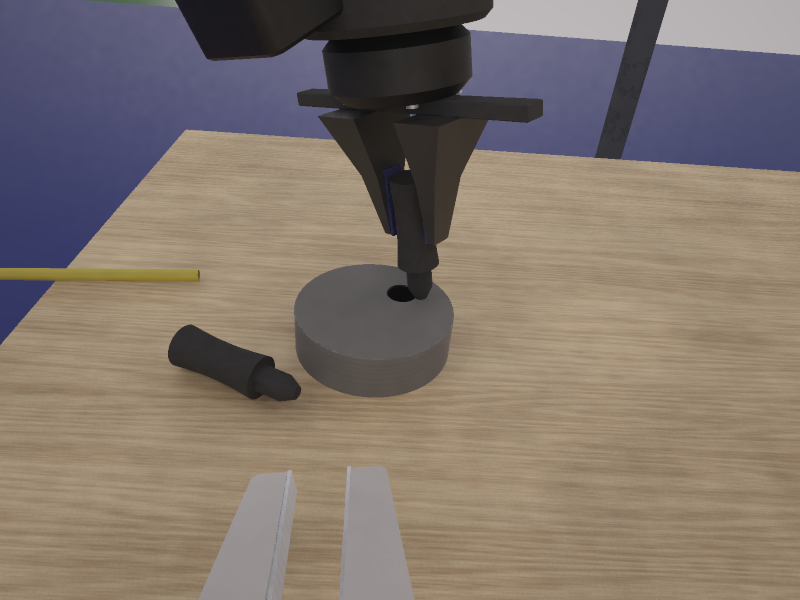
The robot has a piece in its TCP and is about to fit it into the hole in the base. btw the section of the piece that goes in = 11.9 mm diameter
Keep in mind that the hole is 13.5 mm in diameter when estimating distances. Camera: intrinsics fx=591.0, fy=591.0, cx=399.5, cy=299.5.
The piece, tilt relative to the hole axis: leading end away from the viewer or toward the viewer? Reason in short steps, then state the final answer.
If it were straight, the piece would be seen about 55° from end-on
It's seen about 59° from end-on
Its top leans 59 - 55 = 4° away from the viewer, so its leading end points toward the viewer
Answer: toward
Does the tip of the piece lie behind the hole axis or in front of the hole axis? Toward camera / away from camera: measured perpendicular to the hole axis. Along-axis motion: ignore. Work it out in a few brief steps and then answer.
Leading end at [420, 296], hole at [401, 293]
Gap along the axis ≈ 0.6 mm
Pushed straight in, it lands at [420, 297]
Its miss has a component of 2.6 px toward the viewer
Scale that way ≈ 1.2 px/mm
Offset = 2.6 / 1.2 = 2.2 mm
Answer: in front
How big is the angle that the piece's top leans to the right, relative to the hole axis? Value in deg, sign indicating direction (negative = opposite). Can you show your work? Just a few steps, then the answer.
Leading end at [420, 296]
50 mm back along its center line: [412, 197]
If it were straight, that would be at [431, 201]
The difference has a component of 18.9 px to the left
At about 2.32 px/mm, that's 18.9 / 2.32 = 8.1 mm
Its top leans asin(8.1 / 50) = 9° that way, so its leading end points to the right
Answer: -9
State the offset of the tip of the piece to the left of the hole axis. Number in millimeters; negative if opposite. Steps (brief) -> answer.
Leading end at [420, 296], hole at [401, 293]
Gap along the axis ≈ 0.6 mm
Pushed straight in, it lands at [420, 297]
Its miss has a component of 19.5 px to the right
Scale that way ≈ 2.09 px/mm
Offset = 19.5 / 2.09 = 9.3 mm
Answer: -9.3
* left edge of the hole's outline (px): [387, 291]
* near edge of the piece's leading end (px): [420, 299]
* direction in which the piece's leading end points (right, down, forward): [0.09, 0.85, 0.51]
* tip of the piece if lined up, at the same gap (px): [401, 292]
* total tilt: 10 deg
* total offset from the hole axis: 9.6 mm
